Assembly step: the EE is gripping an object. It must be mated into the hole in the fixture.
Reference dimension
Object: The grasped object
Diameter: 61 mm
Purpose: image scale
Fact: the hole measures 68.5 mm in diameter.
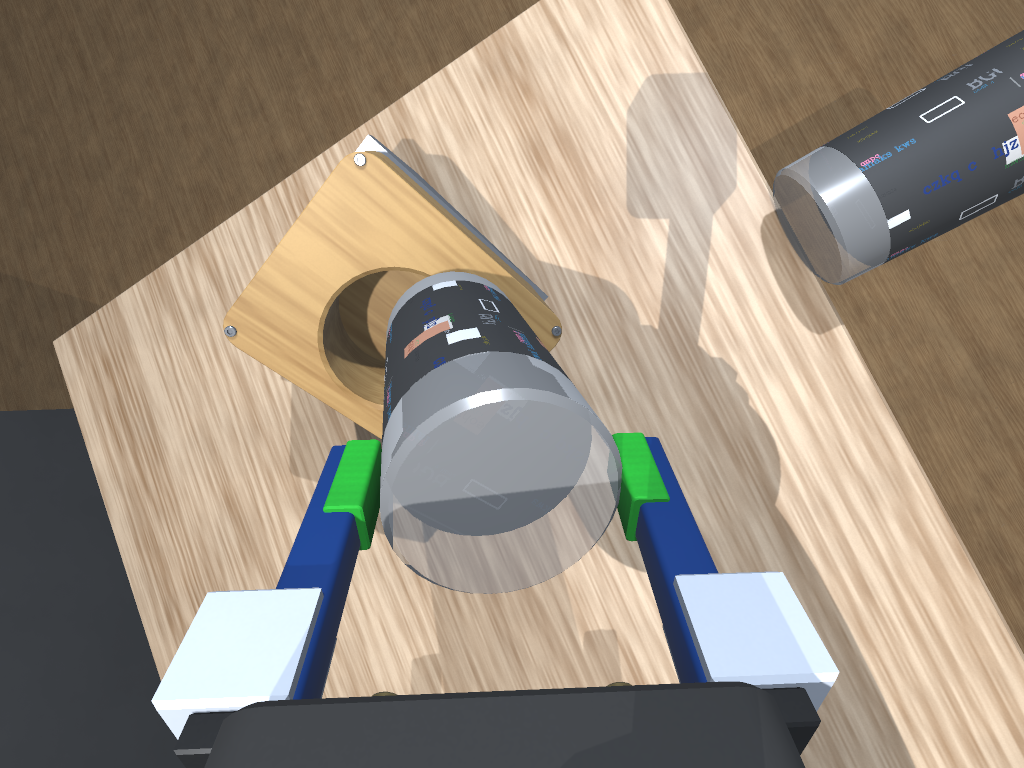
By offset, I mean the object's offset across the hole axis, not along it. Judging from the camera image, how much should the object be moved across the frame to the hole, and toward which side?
26.0 mm toward the left
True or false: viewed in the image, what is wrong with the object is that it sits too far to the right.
True
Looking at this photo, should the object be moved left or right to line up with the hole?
It should be moved left.
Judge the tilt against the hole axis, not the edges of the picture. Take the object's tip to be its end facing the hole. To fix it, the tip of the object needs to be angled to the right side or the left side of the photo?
It needs to be angled to the right side.
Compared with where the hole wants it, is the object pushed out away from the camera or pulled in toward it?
Pulled in
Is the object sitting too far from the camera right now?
No
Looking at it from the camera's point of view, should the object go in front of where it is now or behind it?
behind
